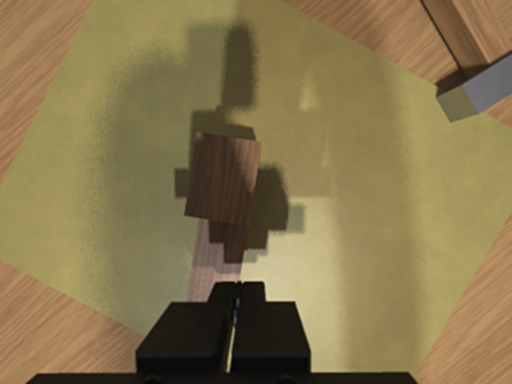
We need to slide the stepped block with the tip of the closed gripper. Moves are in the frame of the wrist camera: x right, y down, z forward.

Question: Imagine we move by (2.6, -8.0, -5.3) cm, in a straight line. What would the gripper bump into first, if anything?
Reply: Nothing

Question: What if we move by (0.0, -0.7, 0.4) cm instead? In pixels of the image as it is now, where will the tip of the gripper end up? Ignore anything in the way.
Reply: (240, 277)

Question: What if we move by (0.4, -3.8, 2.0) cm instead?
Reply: (248, 220)

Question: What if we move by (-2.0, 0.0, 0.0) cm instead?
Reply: (203, 293)

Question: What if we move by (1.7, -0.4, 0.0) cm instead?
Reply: (269, 286)

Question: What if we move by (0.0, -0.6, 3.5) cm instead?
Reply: (243, 262)
